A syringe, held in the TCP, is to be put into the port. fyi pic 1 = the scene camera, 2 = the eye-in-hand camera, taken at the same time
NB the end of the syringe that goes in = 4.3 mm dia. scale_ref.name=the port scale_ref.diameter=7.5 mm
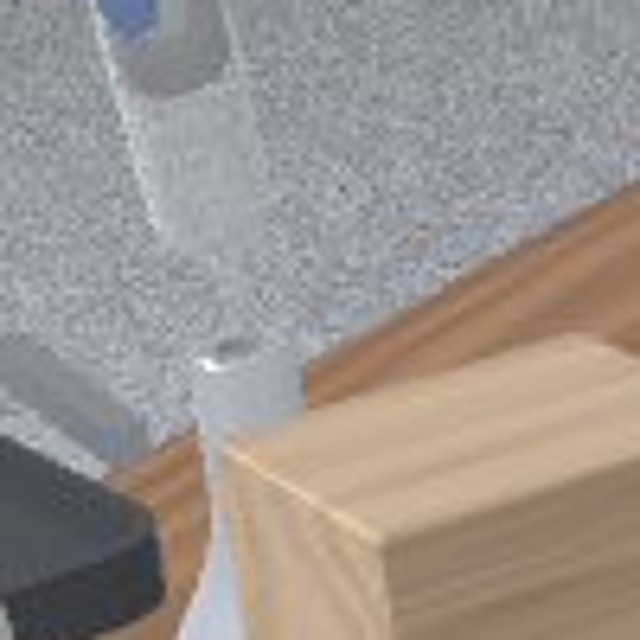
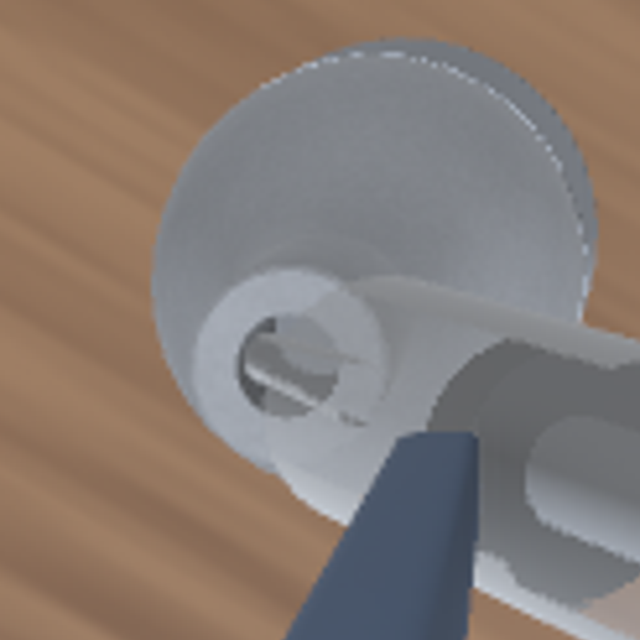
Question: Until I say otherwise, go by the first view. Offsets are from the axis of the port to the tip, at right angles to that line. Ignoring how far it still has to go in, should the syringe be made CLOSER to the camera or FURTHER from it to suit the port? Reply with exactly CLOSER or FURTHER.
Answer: CLOSER

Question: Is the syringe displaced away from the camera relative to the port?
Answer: Yes

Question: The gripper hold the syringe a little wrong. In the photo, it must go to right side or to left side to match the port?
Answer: Left side

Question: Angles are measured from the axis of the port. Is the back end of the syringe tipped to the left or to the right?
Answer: left

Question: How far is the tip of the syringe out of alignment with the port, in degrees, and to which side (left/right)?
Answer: 4 degrees, right

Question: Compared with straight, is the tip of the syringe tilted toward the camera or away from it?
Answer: The tip is tilted 26° away from the camera.
